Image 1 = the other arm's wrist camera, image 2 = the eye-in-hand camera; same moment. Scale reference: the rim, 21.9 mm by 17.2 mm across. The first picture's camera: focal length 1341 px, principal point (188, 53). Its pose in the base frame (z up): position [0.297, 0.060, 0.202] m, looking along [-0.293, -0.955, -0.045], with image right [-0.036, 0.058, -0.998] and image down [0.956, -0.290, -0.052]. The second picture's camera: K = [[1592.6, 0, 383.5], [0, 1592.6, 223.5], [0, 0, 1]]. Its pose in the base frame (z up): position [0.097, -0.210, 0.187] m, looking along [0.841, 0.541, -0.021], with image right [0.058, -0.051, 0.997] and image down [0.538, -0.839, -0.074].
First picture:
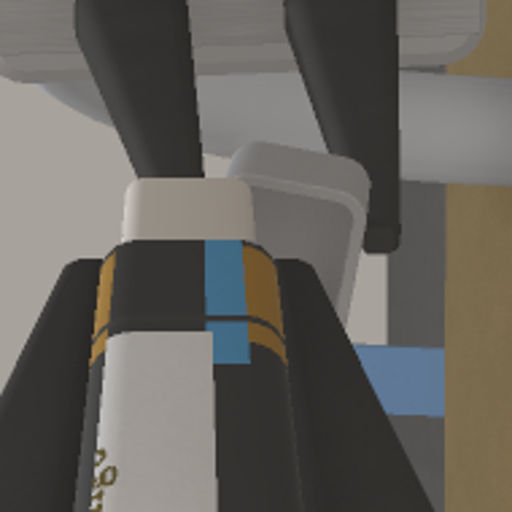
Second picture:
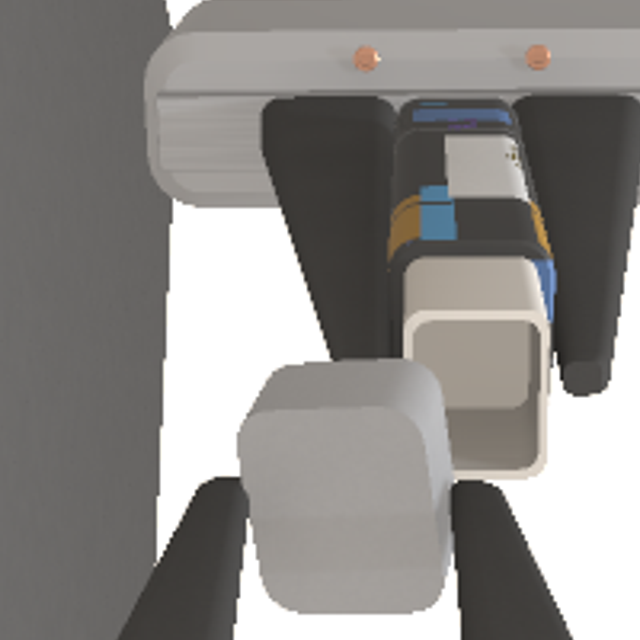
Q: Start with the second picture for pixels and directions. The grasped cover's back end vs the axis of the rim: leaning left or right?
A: left
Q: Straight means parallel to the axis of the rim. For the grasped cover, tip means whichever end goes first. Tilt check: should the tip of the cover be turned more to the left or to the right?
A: left
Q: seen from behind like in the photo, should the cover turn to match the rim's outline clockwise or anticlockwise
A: clockwise
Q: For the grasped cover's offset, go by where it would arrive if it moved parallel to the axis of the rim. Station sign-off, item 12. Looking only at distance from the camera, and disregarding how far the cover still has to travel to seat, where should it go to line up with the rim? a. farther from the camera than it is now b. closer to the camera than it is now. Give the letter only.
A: b
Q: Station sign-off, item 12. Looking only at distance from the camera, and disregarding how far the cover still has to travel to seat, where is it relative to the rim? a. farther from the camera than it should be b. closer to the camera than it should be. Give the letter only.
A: a
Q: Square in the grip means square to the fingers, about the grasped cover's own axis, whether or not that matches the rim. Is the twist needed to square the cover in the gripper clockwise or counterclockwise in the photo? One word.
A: clockwise
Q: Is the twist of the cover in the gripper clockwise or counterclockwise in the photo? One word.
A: counterclockwise
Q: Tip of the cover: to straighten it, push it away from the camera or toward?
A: Away
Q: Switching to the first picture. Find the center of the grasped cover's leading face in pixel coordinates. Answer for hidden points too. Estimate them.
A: (282, 263)
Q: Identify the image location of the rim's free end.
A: (188, 247)
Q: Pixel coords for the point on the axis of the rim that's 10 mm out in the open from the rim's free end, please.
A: (188, 211)
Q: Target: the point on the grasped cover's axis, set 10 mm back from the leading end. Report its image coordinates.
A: (289, 232)
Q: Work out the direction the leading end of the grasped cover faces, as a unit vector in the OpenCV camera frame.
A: [-0.17, 0.32, -0.93]
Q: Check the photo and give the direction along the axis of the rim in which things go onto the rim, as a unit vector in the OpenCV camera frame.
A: [0.00, 0.39, -0.92]
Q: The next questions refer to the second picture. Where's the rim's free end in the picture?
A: (476, 396)
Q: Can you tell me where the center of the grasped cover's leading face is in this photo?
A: (362, 459)
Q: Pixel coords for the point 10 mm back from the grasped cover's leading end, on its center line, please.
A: (344, 503)
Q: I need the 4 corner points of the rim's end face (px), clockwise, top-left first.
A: (403, 310), (550, 309), (546, 479), (405, 479)
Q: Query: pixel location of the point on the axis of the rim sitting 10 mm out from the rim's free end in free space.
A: (479, 431)
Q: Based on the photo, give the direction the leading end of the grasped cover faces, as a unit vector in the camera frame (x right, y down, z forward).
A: [0.19, -0.36, 0.91]
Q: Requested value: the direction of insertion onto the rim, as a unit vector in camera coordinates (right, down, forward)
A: [0.02, -0.30, 0.95]
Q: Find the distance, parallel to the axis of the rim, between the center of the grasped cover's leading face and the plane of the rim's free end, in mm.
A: 5.1 mm
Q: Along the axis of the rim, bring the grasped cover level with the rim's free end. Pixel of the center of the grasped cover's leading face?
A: (363, 440)
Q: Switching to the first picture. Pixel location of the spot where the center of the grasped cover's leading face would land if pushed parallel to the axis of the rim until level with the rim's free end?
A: (284, 283)
